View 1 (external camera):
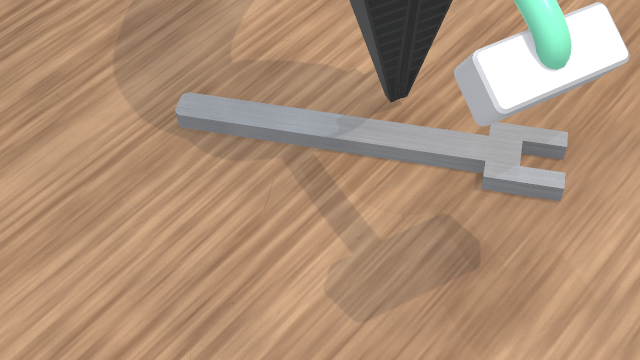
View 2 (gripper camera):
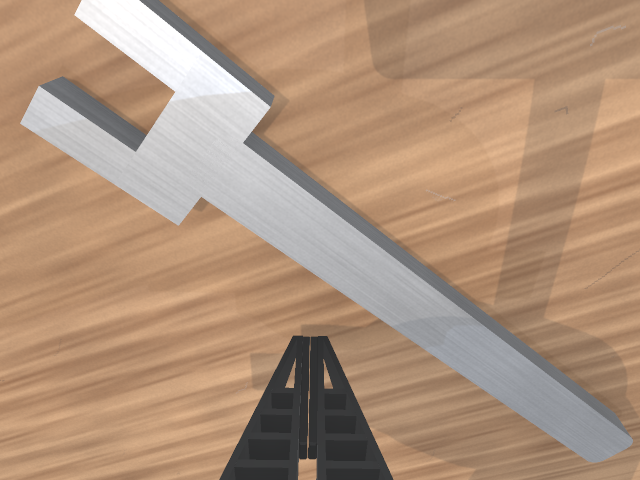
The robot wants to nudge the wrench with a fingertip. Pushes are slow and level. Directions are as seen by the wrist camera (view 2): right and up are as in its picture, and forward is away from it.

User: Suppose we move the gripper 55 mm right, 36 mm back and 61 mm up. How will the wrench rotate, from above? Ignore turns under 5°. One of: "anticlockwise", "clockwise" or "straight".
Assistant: clockwise

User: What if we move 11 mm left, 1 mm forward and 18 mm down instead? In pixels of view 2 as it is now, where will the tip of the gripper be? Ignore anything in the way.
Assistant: [275, 396]

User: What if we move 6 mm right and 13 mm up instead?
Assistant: [326, 303]
